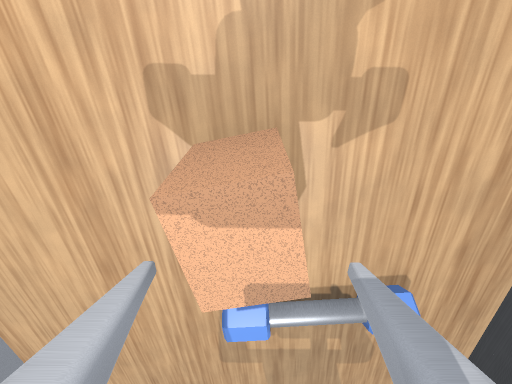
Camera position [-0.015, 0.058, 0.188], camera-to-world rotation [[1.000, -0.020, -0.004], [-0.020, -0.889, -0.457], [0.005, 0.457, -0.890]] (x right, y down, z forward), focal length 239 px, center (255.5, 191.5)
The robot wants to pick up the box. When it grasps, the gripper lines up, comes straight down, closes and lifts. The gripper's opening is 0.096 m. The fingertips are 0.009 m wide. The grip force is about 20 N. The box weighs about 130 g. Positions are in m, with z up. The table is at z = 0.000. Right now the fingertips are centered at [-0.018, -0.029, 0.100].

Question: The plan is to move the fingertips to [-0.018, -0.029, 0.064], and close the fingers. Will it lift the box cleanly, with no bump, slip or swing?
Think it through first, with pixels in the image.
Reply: Open fingertips: [176, 224] and [328, 225]
Their height above the table: 0.064 m
Way in: clear.
The fingers overlap it by 0.027 m from their tips.
Width at the pads: 0.070 m
Once gripped, the pads press on it about 10° from head-on.
Weight: about 130 g
Center of mass: [243, 209], 0.002 m horizontally from the middle of where it's gripped
The pads can hold that.
Answer: Yes.
